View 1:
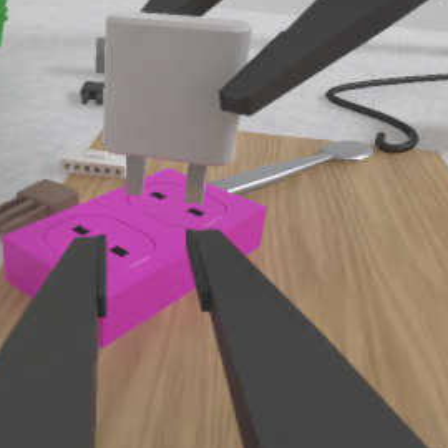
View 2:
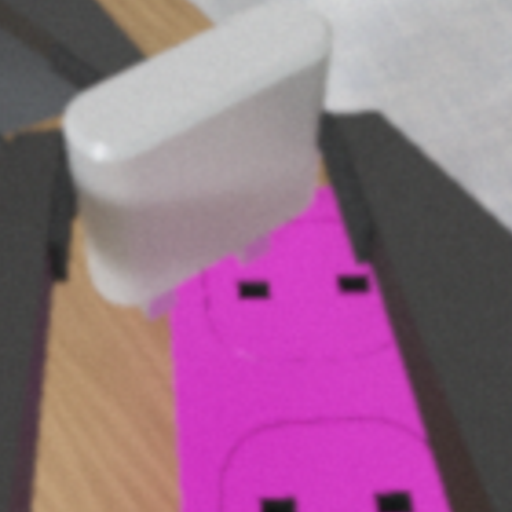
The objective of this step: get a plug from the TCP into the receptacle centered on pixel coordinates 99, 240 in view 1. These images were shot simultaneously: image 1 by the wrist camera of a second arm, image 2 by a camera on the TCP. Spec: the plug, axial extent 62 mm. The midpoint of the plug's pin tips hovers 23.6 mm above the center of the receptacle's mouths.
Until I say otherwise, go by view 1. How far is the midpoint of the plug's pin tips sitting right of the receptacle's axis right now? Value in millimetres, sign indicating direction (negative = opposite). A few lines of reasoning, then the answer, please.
Tip at (163, 198), receptacle at (99, 240)
Gap along the axis ≈ 23.6 mm
Pushed straight in, it lands at (159, 252)
Its miss has a component of 60.6 px right
Scale that way ≈ 2.56 px/mm
Offset = 60.6 / 2.56 = 23.7 mm
Answer: 23.7

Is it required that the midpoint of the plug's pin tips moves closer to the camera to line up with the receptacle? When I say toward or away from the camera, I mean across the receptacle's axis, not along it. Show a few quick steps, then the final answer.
View 1: tip at (163, 198), receptacle at (99, 240)
View 2: tip at (205, 280), receptacle at (303, 286)
Let g be the gap along the axis, d the offset away from view 1's camera, and s the offset to the right in view 1
s ≈ 23.7 mm
In view 1 it looks 15.9 mm out along the axis: 0.86 g + 0.51 d - 0.03 s = 15.9
In view 2 it looks -19.2 mm across the axis (right is positive): 0.83 d - 0.56 s = -19.2
Solving: g = 23.6 mm, d = -7.1 mm
Answer: No

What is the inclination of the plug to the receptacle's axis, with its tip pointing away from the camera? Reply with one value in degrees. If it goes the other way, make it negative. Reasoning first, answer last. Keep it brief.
If it were straight, the plug would be seen about 64° from end-on
It's seen about 64° from end-on
Its top leans 64 - 64 = 0°
Answer: 0

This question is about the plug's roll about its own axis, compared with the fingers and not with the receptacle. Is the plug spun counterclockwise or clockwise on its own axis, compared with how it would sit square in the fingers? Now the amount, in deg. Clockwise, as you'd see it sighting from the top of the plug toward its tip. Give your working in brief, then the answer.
Across its tip, its midline runs from (126, 192) to (202, 203)
Square in the fingers, that would run from (135, 185) to (194, 211)
So it's rolled about 30° counterclockwise
Answer: 30 degrees counterclockwise

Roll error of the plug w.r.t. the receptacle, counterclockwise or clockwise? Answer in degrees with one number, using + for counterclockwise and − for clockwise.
30

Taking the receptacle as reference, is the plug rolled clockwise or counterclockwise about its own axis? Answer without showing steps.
Counterclockwise
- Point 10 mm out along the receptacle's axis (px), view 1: (99, 218)
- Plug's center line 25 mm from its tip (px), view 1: (168, 132)
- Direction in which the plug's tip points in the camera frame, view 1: [-0.03, 0.87, 0.49]
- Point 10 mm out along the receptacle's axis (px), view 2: (306, 263)
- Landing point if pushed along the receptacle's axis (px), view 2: (205, 336)

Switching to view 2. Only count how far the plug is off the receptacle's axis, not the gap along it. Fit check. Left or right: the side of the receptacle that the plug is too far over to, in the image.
Left

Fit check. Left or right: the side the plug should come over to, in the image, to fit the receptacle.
Right
